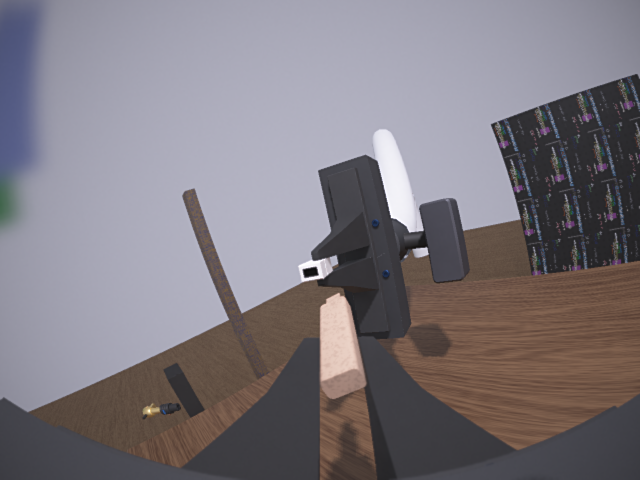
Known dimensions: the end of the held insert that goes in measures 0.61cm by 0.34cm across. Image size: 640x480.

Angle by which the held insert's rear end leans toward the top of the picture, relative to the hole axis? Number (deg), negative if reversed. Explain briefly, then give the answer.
Tip at [334, 299]
50 mm back along its center line: [342, 374]
If it were straight, that would be at [302, 343]
The difference has a component of 31.1 px toward the bottom of the picture
At about 3.37 px/mm, that's 31.1 / 3.37 = 9.2 mm
Its rear end leans asin(9.2 / 50) = 11° that way, so its tip points toward the top of the picture
Final answer: -11
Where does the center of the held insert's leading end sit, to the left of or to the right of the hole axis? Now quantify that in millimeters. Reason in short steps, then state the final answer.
Tip at [334, 299], hole at [310, 272]
Gap along the axis ≈ 8.7 mm
Pushed straight in, it lands at [337, 294]
Its miss has a component of 27.2 px to the right
Scale that way ≈ 2.19 px/mm
Offset = 27.2 / 2.19 = 12.4 mm
Final answer: 12.4 mm right
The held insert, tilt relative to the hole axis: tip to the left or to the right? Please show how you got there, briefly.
Tip at [334, 299]
50 mm back along its center line: [342, 374]
If it were straight, that would be at [302, 343]
The difference has a component of 38.4 px to the right
At about 3.77 px/mm, that's 38.4 / 3.77 = 10.2 mm
Its rear end leans asin(10.2 / 50) = 12° that way, so its tip points to the left
Final answer: left
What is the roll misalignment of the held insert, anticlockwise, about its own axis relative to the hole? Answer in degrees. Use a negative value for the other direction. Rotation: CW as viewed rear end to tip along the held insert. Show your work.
Across its tip, its midline runs from [328, 302] to [340, 296]
Matched to the hole, that would run from [327, 300] to [341, 297]
So it's rolled about 15° anticlockwise
Final answer: +15
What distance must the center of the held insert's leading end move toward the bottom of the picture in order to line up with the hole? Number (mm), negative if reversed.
-9.8
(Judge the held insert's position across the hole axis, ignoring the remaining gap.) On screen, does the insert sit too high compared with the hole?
No
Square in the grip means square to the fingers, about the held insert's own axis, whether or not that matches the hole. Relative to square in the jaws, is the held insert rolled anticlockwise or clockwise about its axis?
anticlockwise
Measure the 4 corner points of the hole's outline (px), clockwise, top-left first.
[302, 269], [316, 266], [318, 275], [304, 277]
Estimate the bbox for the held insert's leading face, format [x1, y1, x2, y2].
[326, 292, 342, 305]
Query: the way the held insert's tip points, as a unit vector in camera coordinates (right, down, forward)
[0.00, -0.22, 0.98]
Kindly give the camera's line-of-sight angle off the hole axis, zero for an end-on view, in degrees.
16
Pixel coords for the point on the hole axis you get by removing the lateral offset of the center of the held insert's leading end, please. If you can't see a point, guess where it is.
[305, 275]
